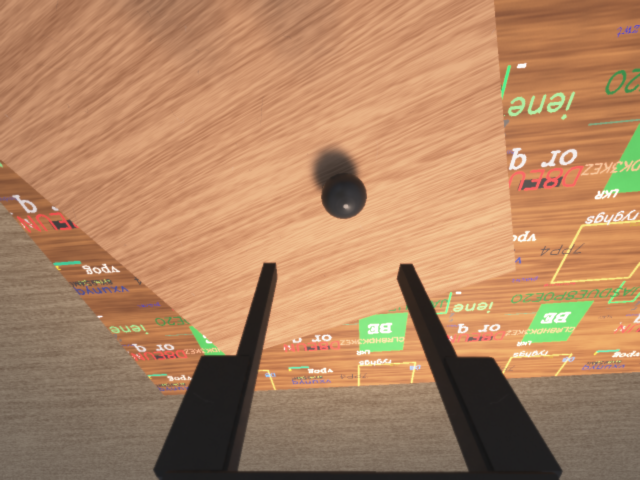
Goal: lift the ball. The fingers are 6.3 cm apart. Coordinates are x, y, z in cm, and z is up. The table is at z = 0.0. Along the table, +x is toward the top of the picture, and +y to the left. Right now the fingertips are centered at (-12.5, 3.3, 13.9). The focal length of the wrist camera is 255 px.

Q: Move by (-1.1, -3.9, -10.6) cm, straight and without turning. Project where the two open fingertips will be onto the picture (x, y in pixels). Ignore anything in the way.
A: (338, 202) and (408, 203)

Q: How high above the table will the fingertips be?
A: 3.3 cm

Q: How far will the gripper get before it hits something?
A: About 10.6 cm

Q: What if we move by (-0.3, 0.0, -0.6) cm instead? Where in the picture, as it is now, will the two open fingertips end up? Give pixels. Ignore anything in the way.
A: (279, 266) and (394, 267)

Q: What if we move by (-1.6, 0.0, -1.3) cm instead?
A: (282, 276) and (387, 276)

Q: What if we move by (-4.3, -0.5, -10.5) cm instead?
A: (301, 234) and (367, 234)

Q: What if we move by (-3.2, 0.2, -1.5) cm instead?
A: (282, 292) and (380, 293)
